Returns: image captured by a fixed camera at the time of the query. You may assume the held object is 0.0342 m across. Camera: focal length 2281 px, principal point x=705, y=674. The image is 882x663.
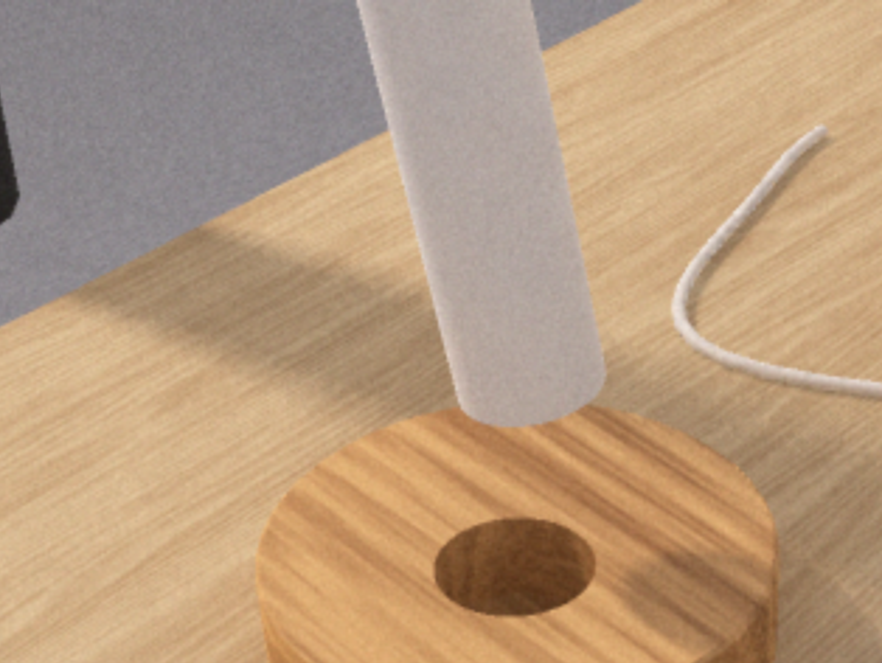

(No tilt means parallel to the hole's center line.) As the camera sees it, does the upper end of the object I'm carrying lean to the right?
No
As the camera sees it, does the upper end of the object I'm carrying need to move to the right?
Yes
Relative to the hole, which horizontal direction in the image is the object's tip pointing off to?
Right
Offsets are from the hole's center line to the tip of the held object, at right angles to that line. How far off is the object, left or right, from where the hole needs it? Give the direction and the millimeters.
6.2 mm right
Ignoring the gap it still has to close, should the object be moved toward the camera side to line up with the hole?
Yes
